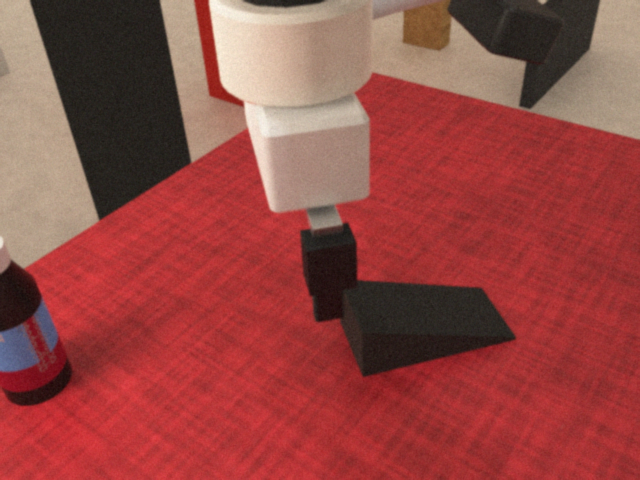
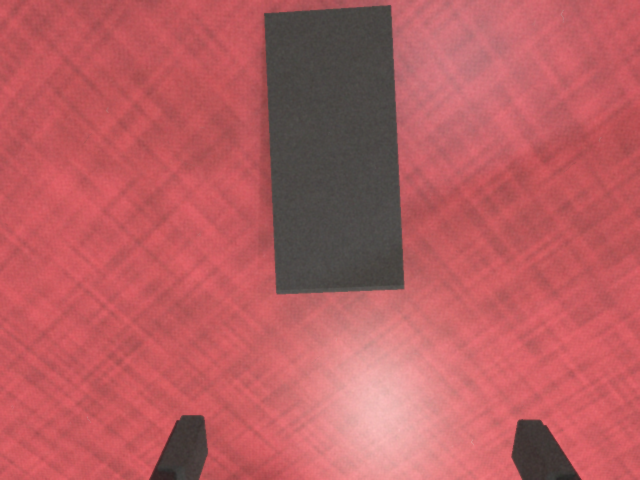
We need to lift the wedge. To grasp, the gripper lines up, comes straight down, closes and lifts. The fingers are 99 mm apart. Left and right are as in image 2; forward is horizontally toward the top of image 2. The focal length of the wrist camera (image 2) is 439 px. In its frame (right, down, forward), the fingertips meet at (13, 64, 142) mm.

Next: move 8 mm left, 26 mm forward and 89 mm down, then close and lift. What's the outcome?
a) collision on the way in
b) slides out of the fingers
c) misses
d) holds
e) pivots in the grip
d
